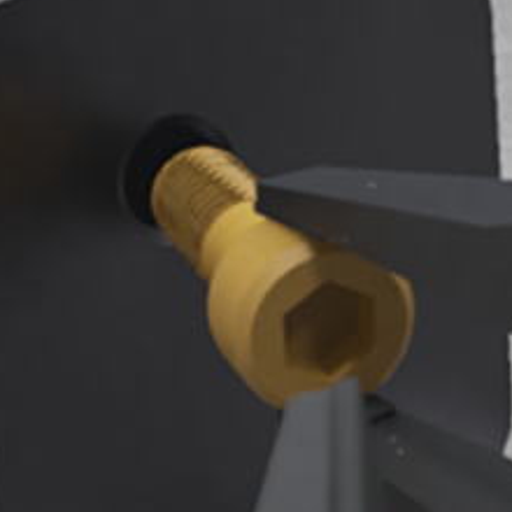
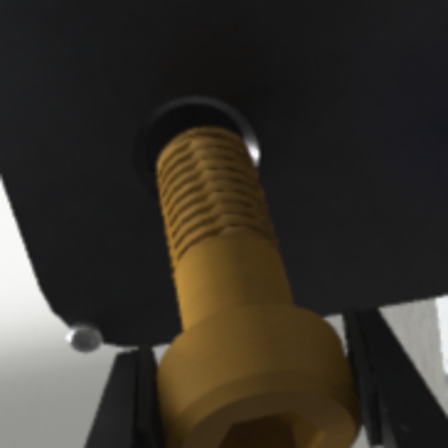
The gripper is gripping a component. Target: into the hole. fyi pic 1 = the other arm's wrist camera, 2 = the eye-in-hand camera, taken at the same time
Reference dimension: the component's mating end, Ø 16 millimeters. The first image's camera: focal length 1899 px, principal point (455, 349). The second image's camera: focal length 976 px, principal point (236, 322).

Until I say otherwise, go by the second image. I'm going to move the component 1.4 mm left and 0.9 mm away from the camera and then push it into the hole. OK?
Not yet. Tilt the component's tail end 5° left and 12° toward the camera, pivoting on its leading end. Then make that move, and push it straight in.
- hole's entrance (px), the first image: (178, 180)
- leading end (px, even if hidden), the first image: (200, 195)
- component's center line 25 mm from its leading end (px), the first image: (253, 251)
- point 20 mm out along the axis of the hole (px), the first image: (244, 207)
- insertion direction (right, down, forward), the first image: [-0.59, -0.27, 0.76]
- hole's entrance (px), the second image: (195, 155)
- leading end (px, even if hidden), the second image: (204, 164)
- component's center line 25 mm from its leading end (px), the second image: (229, 273)
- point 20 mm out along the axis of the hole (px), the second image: (199, 216)
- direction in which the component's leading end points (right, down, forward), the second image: [-0.16, -0.73, 0.67]
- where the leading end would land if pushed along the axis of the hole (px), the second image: (203, 150)
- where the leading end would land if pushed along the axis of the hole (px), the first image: (183, 188)
